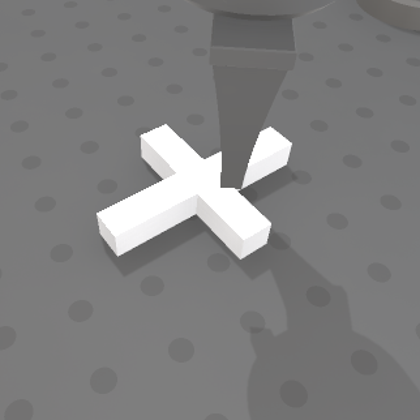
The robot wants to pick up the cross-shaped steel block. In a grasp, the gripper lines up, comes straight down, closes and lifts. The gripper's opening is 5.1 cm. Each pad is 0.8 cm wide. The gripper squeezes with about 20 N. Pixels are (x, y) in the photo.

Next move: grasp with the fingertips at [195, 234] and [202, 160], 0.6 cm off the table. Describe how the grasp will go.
It's held firmly, and lifts cleanly.
